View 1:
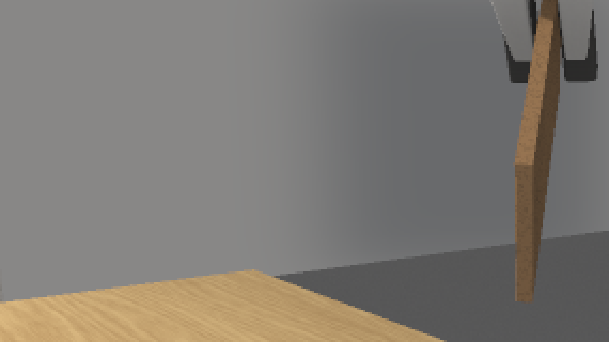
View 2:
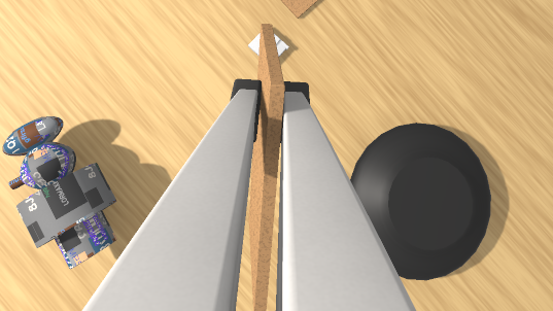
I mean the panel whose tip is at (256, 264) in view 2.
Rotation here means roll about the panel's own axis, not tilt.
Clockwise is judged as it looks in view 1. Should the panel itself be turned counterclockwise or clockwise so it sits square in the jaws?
counterclockwise
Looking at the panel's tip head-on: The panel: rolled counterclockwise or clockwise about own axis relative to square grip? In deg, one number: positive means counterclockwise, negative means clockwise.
-6
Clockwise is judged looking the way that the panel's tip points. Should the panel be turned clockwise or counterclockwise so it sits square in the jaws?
clockwise
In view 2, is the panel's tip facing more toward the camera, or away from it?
away
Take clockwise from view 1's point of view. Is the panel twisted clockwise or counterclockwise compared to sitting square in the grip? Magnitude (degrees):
6° clockwise
